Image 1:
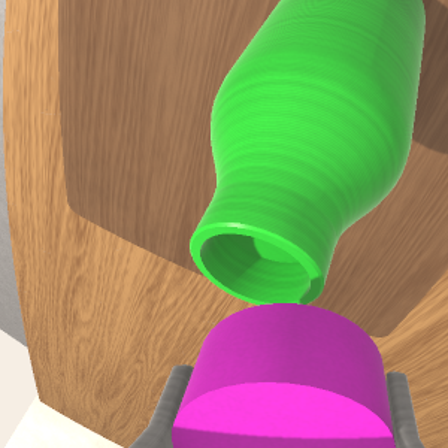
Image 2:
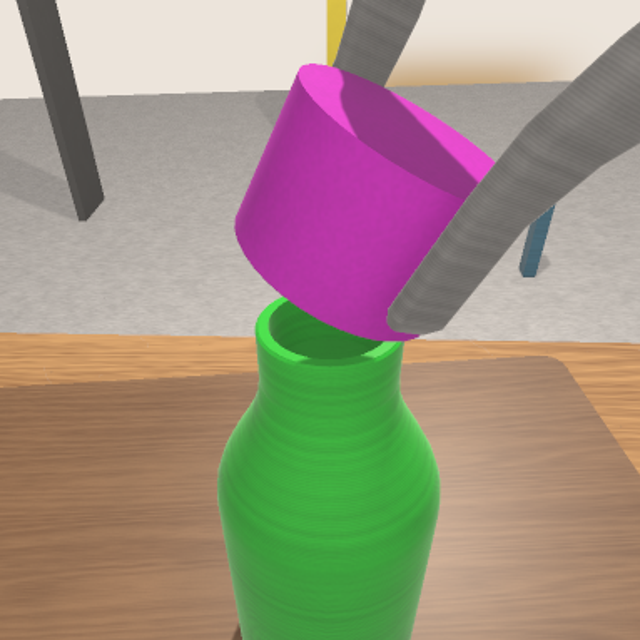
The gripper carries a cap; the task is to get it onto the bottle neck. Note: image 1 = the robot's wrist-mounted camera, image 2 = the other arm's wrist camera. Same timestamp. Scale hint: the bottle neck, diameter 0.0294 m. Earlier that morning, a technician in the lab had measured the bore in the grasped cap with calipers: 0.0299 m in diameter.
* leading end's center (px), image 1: [290, 373]
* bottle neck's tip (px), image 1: [254, 271]
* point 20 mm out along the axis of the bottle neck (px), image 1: [221, 350]
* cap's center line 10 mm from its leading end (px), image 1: [287, 408]
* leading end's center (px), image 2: [335, 266]
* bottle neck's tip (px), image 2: [329, 322]
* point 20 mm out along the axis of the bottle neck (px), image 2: [331, 224]
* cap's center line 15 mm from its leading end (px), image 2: [387, 179]
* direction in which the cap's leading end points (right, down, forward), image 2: [-0.41, 0.65, 0.64]
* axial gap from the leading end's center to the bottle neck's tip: 19.2 mm
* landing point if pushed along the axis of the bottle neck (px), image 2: [333, 364]
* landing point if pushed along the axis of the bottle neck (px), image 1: [314, 295]
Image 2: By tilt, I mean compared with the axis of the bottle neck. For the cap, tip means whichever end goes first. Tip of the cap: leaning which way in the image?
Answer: Left
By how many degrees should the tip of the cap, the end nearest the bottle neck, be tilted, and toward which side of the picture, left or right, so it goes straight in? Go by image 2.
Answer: 27° to the right
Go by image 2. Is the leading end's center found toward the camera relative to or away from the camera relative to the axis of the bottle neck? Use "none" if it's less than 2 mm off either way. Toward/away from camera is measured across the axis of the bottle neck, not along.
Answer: toward
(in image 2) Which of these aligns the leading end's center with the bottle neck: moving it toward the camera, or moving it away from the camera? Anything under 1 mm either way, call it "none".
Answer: away
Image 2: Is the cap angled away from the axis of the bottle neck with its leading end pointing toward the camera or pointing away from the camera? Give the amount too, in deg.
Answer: away, 1°
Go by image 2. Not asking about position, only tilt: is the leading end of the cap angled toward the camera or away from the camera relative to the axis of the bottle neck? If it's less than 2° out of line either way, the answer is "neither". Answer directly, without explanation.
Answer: neither
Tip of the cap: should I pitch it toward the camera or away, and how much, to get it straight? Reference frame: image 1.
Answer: Toward, 27°
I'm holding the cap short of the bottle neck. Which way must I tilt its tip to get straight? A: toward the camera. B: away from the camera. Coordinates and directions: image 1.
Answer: A
